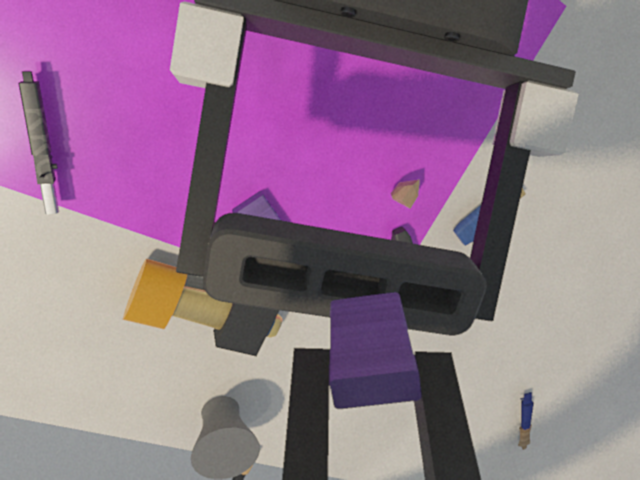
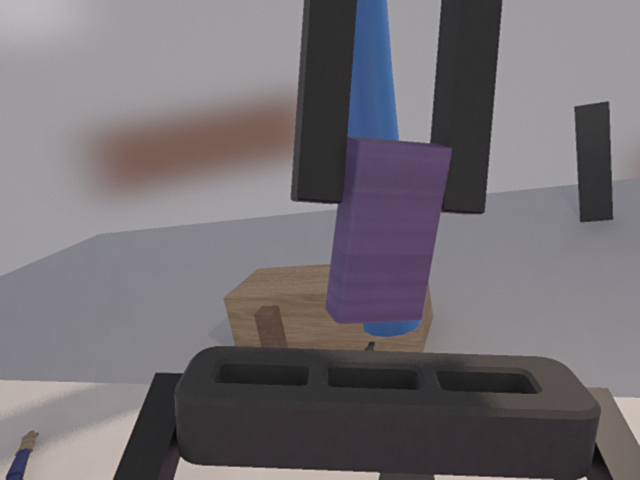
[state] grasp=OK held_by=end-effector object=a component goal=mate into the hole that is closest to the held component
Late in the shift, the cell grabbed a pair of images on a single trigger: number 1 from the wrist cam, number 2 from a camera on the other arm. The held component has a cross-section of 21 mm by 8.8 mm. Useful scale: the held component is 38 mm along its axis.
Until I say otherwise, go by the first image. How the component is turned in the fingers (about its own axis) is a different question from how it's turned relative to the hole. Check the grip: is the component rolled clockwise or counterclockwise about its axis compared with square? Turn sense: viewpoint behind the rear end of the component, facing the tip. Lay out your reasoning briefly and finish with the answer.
Across its tip, its midline runs from [331, 313] to [400, 304]
Square in the fingers, that would run from [331, 308] to [400, 310]
So it's rolled about 10° counterclockwise
=> counterclockwise
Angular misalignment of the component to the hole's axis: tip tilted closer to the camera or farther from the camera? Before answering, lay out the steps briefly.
Tip at [365, 309]
30 mm back along its center line: [372, 369]
If it were straight, that would be at [383, 371]
The difference has a component of 4.3 px closer to the camera
At about 3.22 px/mm, that's 4.3 / 3.22 = 1.3 mm
Its rear end leans asin(1.3 / 30) = 2° that way, so its tip points farther from the camera
=> farther
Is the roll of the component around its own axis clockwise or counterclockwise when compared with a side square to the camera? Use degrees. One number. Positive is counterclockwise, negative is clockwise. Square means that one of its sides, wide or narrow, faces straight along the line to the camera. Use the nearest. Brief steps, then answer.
Across its tip, its midline runs from [331, 313] to [400, 304]
Square to the camera, that would run from [331, 312] to [400, 305]
So it's rolled about 1° counterclockwise
=> 1
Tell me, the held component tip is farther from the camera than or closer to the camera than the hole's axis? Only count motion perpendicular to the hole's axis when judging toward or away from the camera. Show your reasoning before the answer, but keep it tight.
The first image: tip at [365, 309], hole at [354, 288]
The second image: tip at [373, 313], hole at [373, 375]
Let g be the gap along the axis, d the offset away from the first image's camera, and s the offset to the right in the first image
s ≈ 1.7 mm
In the first image it looks 7.0 mm out along the axis: 0.5 g + 0.87 d - 0.01 s = 7.0
In the second image it looks 13.3 mm out along the axis: 0.87 g + 0.42 d - 0.27 s = 13.3
Solving: g = 16.5 mm, d = -1.4 mm
=> closer
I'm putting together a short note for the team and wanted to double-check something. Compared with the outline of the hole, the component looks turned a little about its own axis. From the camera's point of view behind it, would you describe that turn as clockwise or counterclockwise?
Counterclockwise
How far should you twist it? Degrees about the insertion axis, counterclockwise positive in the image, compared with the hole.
-21
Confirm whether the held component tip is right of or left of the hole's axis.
right
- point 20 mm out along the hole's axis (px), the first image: [363, 320]
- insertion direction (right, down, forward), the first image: [-0.07, -0.40, 0.91]
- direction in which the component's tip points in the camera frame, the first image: [0.02, -0.38, 0.93]
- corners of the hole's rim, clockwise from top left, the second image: [327, 363], [416, 366], [423, 387], [326, 384]
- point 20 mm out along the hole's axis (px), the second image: [377, 296]
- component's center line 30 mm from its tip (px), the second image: [393, 181]
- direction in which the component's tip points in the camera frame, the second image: [-0.11, 0.96, 0.27]
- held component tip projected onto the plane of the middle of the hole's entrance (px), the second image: [370, 379]
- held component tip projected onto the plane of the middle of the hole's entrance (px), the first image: [358, 283]
